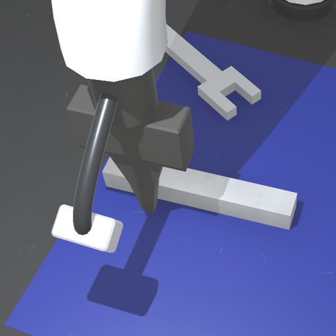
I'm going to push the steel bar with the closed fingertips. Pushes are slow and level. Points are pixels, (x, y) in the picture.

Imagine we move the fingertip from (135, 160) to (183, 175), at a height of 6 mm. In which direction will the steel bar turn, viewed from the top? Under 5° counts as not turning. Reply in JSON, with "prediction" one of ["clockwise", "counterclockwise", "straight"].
{"prediction": "straight"}
